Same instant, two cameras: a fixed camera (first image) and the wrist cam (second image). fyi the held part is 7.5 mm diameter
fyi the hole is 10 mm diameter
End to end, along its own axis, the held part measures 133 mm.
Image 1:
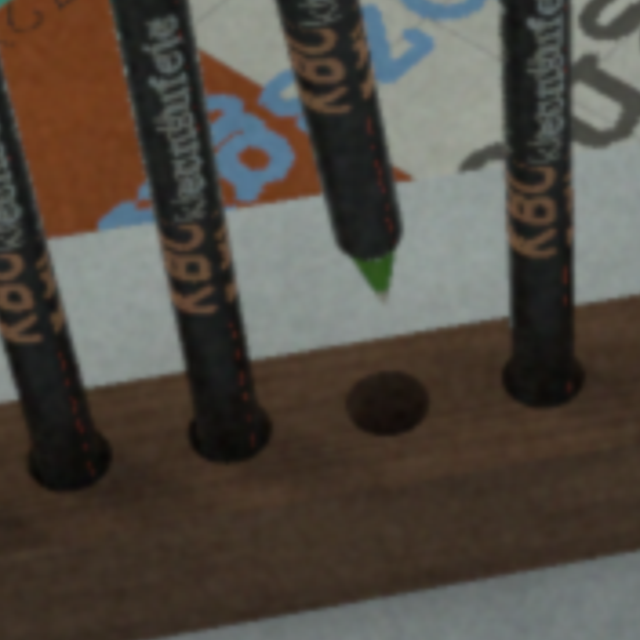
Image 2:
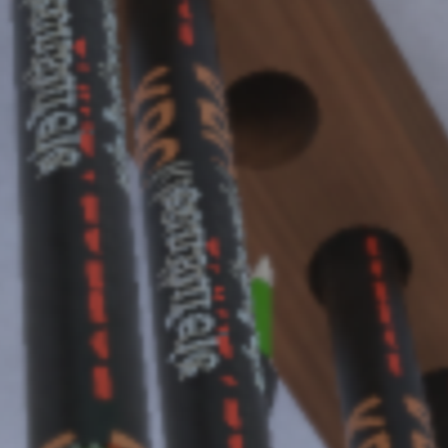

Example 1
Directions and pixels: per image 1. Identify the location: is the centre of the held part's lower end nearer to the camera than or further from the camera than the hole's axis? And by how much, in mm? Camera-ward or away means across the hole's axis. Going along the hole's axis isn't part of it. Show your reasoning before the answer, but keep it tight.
Image 1: leading end at [384, 301], hole at [387, 403]
Image 2: leading end at [265, 260], hole at [265, 120]
Let g be the gap along the axis, d the offset away from image 1's camera, and s the offset to the right in image 1
s ≈ 0.7 mm
In image 1 it looks 11.4 mm out along the axis: 0.63 g + 0.78 d = 11.4
In image 2 it looks -1.8 mm across the axis (right is positive): 0.97 d + 0.26 s = -1.8
Solving: g = 20.6 mm, d = -2.0 mm
So: nearer, 2.0 mm

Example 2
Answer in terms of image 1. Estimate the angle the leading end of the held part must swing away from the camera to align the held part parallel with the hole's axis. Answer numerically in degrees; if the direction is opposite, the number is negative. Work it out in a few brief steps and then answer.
If it were straight, the held part would be seen about 41° from end-on
It's seen about 28° from end-on
Its tail end leans 41 - 28 = 13° nearer to the camera, so its leading end points further from the camera
So: -13

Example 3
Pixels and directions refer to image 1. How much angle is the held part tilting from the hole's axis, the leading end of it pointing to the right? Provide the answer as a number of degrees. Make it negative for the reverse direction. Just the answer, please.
+3

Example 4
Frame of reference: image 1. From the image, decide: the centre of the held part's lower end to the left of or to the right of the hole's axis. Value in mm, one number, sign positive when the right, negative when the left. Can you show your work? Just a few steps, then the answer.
Leading end at [384, 301], hole at [387, 403]
Gap along the axis ≈ 20.7 mm
Pushed straight in, it lands at [395, 416]
Its miss has a component of 6.2 px to the right
Scale that way ≈ 8.46 px/mm
Offset = 6.2 / 8.46 = 0.7 mm
So: +0.7

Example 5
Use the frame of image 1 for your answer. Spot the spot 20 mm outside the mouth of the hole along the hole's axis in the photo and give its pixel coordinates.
[376, 292]

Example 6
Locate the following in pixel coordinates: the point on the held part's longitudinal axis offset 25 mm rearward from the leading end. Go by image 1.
[359, 190]

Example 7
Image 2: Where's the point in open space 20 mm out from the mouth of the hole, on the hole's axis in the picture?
[283, 240]

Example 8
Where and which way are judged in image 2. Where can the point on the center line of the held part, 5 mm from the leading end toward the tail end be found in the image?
[256, 295]

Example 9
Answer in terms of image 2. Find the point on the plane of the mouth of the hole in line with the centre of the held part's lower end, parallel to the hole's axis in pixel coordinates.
[247, 136]

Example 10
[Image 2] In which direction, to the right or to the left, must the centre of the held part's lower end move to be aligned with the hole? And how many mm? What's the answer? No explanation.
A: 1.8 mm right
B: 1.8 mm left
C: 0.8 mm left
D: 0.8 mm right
A

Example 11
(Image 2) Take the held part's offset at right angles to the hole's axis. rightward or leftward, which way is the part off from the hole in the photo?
leftward
